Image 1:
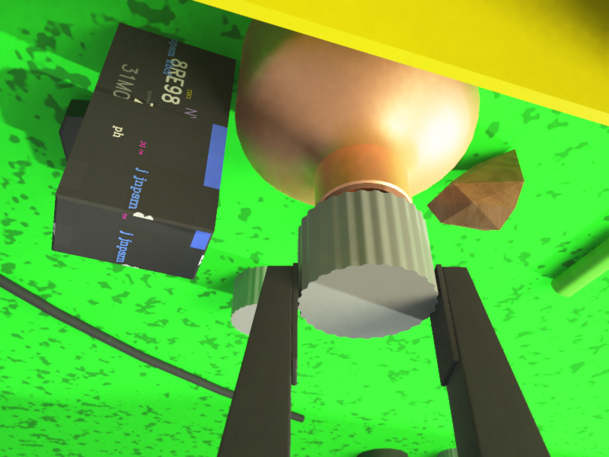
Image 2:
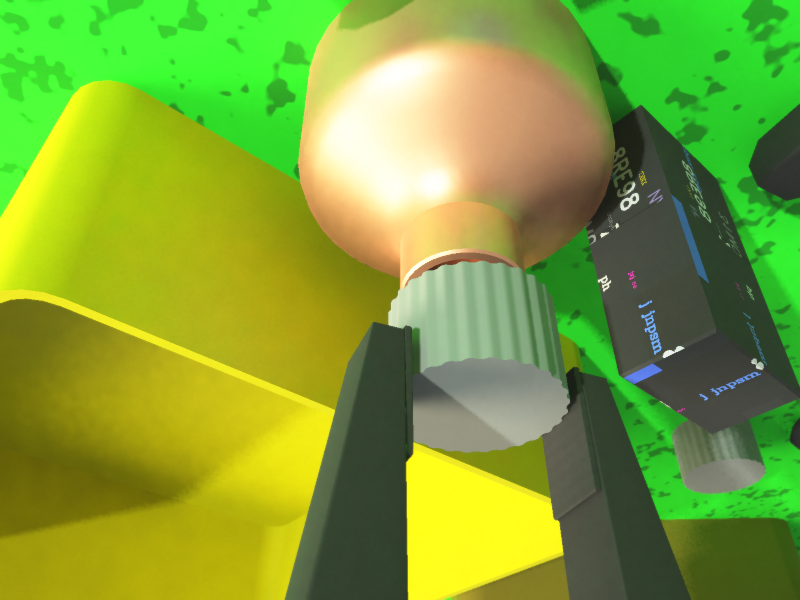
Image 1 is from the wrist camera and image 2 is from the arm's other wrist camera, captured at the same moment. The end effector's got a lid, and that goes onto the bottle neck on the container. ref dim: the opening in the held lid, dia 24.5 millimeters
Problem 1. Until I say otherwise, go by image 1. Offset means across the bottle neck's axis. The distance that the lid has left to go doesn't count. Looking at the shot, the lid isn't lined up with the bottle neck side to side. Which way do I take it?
Right
